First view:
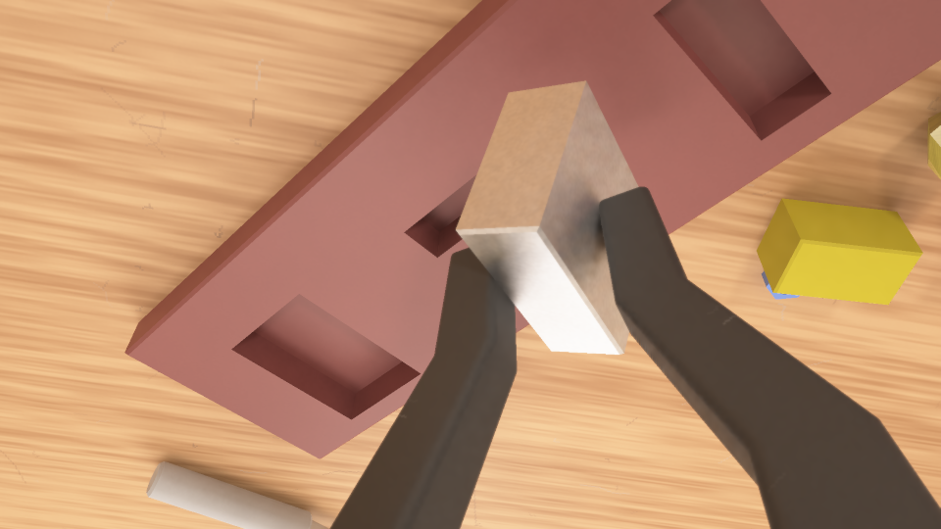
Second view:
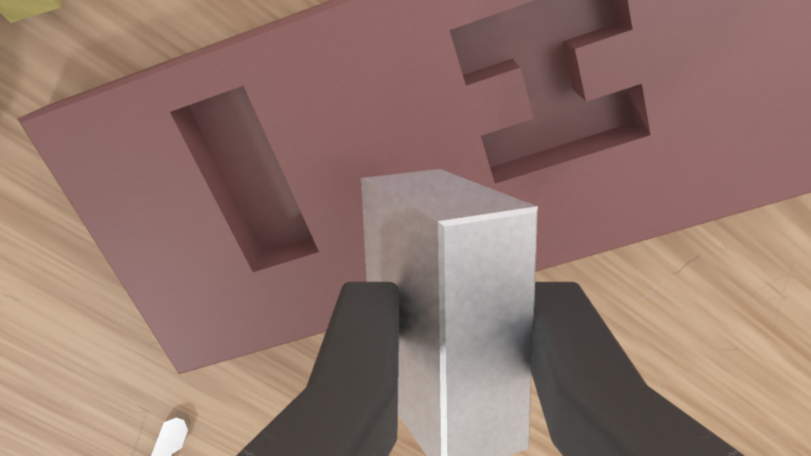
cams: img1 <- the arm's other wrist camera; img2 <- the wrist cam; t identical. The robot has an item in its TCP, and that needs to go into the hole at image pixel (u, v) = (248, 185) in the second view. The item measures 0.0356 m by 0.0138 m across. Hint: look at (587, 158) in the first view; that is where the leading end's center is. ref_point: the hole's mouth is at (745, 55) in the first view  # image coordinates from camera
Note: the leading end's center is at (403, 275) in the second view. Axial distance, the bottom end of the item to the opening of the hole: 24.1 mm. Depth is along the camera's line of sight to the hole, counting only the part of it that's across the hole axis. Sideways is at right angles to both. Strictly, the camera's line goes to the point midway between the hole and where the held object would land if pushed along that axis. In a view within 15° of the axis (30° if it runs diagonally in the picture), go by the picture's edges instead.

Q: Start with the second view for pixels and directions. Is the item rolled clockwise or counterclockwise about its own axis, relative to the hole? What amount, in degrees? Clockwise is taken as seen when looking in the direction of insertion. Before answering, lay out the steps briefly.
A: Across its leading end, its midline runs from (368, 281) to (437, 268)
Matched to the hole, that would run from (371, 292) to (435, 258)
So it's rolled about 19° clockwise
=> Clockwise, 19°
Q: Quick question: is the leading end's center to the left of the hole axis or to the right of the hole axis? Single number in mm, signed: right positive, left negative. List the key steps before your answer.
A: Leading end at (403, 275), hole at (248, 185)
Gap along the axis ≈ 24.1 mm
Pushed straight in, it lands at (404, 216)
Its miss has a component of 157.9 px right
Scale that way ≈ 4.92 px/mm
Offset = 157.9 / 4.92 = 32.1 mm
=> 32.1
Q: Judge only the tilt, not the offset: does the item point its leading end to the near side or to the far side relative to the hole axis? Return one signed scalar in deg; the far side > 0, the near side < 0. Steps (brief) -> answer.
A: Leading end at (403, 275)
20 mm back along its center line: (458, 321)
If it were straight, that would be at (403, 346)
The difference has a component of 32.2 px to the near side
At about 6.05 px/mm, that's 32.2 / 6.05 = 5.3 mm
Its back end leans asin(5.3 / 20) = 15° that way, so its leading end points to the far side
=> 15
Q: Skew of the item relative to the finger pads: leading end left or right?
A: Left
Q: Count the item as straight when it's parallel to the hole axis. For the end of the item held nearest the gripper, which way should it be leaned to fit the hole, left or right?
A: left
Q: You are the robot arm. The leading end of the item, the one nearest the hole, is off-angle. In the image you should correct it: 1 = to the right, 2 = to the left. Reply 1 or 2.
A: 1
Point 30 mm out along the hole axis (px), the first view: (790, 142)
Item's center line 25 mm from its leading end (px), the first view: (550, 278)
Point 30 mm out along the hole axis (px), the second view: (202, 255)
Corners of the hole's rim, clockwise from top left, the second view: (169, 111), (243, 85), (319, 252), (252, 272)
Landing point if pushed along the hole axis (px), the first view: (575, 89)
